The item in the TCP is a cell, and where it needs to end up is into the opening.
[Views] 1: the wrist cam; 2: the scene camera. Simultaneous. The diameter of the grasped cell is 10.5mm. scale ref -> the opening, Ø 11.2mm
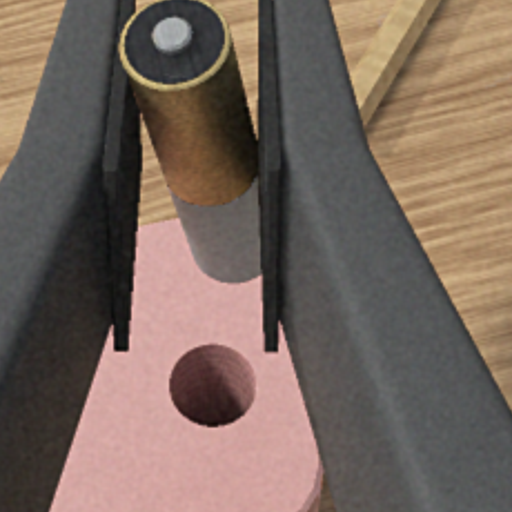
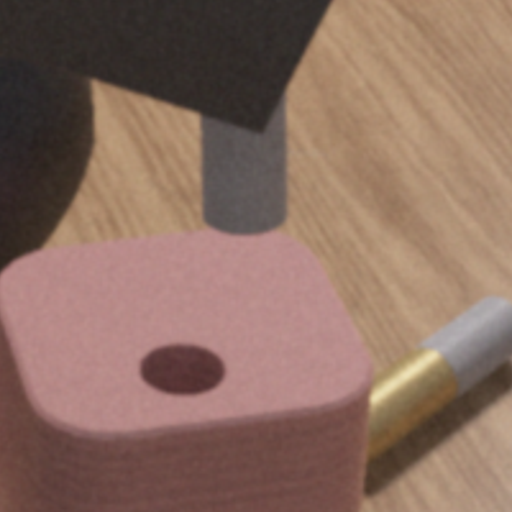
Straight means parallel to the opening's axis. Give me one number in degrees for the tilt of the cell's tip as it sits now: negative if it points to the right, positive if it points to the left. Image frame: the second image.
-4°

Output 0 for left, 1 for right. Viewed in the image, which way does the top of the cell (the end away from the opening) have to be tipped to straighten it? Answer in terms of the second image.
1

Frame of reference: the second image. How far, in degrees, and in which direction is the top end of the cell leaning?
4° to the left

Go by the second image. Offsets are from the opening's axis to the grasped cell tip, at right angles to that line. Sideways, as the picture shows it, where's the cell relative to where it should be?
Too far right

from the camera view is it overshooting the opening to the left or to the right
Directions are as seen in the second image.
to the right

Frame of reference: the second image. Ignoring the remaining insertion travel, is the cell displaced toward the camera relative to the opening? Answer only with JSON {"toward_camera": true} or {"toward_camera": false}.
{"toward_camera": true}

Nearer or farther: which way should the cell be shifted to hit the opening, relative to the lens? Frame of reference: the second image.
Farther

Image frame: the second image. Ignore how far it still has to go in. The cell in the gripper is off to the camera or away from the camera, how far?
To the camera, 2.5 mm.

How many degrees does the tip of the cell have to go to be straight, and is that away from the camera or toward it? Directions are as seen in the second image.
7°, away from the camera

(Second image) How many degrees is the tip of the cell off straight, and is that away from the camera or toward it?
7°, toward the camera
